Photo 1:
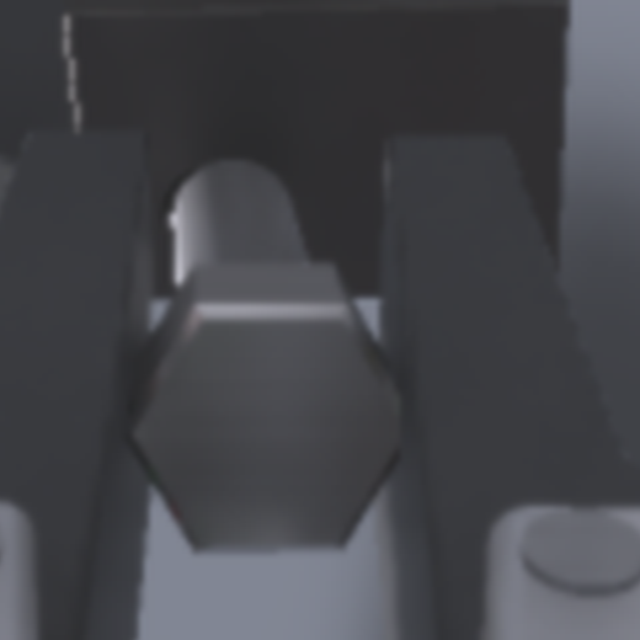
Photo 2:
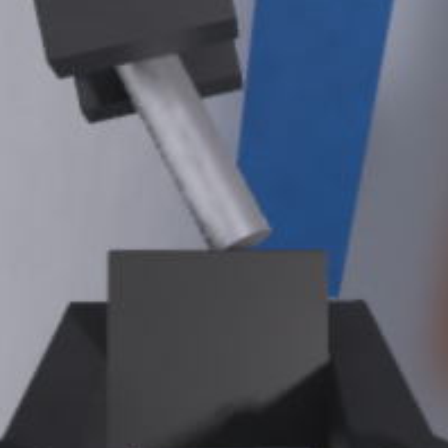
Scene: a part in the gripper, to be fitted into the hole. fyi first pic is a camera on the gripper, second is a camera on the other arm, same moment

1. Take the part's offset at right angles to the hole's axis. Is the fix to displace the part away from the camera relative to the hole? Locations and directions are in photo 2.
No
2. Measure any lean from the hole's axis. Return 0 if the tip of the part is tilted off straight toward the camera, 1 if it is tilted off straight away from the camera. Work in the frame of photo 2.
0
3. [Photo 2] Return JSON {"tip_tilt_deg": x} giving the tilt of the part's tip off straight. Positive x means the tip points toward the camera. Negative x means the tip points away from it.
{"tip_tilt_deg": 5}
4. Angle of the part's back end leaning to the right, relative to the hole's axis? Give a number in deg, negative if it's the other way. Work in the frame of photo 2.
-27
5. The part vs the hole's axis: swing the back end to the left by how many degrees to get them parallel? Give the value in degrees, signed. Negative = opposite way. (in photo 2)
-27
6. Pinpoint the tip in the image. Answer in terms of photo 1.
(233, 217)
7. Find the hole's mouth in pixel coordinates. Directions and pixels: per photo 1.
(223, 211)
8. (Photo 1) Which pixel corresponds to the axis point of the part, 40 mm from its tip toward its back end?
(264, 396)
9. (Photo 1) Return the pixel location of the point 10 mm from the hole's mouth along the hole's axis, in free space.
(217, 310)
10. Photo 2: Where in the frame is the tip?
(242, 245)
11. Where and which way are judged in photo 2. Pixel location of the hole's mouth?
(251, 259)
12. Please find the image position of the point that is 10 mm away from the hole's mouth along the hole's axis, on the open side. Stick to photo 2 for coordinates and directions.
(250, 178)
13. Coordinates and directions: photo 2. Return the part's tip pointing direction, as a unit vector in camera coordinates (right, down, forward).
[0.45, 0.88, -0.16]
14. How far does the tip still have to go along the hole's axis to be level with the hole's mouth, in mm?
1.9 mm
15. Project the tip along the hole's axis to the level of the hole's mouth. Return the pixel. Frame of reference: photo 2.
(242, 260)
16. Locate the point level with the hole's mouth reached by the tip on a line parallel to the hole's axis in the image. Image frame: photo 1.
(234, 199)
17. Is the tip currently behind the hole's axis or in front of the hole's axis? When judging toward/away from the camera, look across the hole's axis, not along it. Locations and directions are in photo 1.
in front
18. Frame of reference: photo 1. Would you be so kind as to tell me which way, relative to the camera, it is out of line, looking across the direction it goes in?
Toward the camera
